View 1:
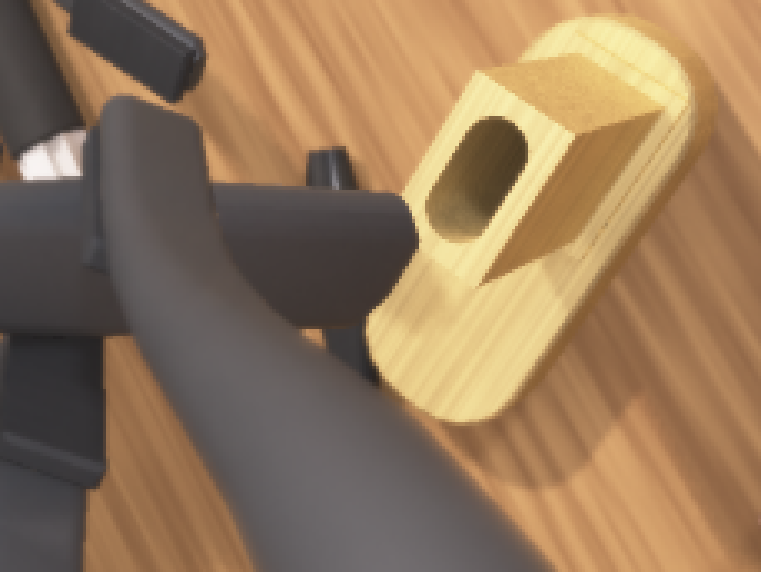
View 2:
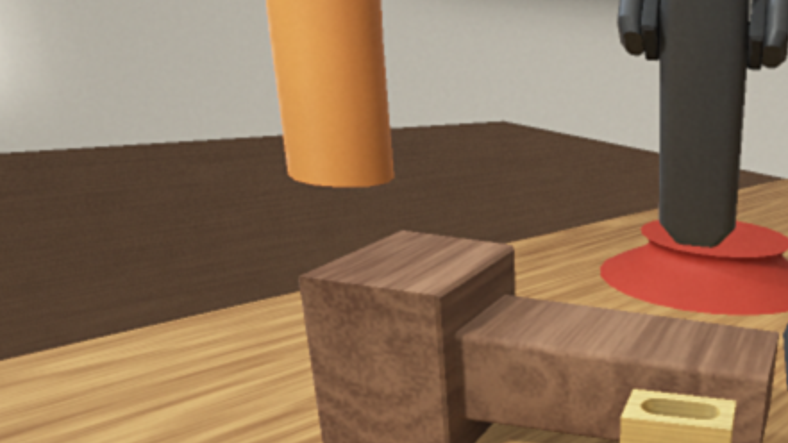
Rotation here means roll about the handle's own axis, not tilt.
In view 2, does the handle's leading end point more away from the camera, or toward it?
Away
